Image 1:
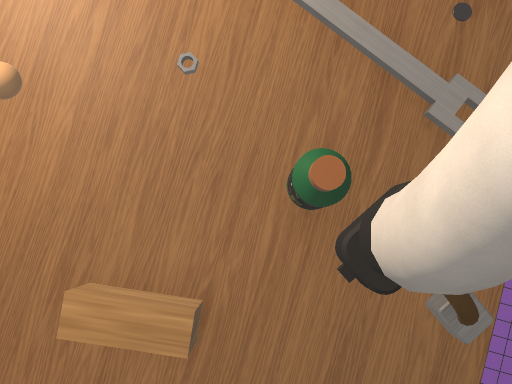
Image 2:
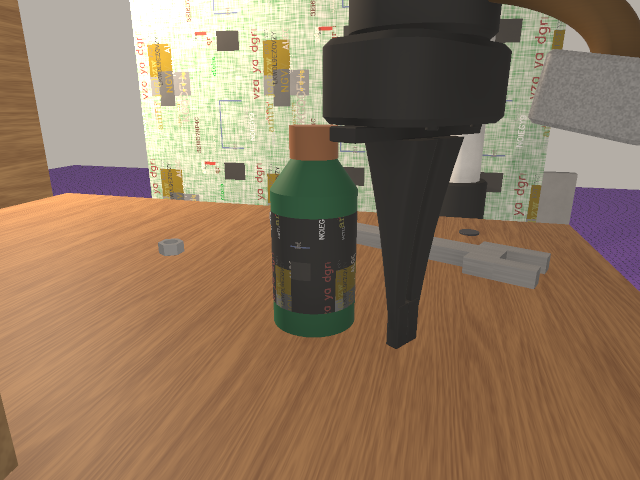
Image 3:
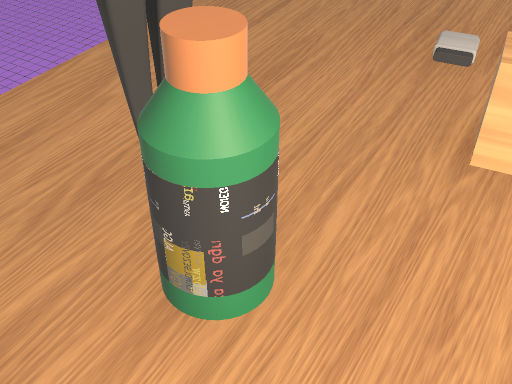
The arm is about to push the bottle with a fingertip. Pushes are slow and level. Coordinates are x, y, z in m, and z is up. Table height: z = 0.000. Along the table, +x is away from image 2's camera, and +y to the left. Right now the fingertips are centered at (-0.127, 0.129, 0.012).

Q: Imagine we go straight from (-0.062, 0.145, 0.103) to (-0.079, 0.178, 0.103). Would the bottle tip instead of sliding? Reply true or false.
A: true
